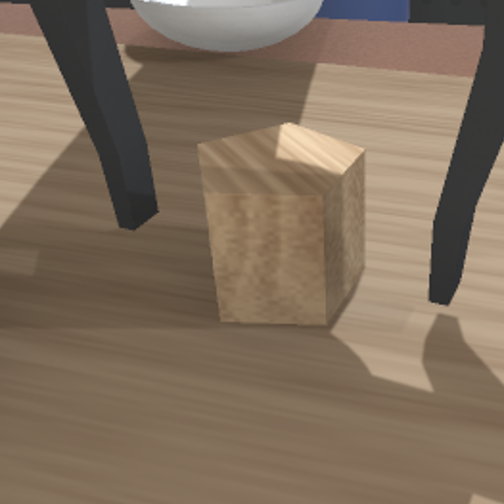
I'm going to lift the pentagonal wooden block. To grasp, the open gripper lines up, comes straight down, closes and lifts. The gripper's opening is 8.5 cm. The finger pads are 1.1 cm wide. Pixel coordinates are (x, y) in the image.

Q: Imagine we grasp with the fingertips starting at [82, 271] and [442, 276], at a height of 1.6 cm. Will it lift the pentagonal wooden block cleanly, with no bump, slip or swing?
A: Yes
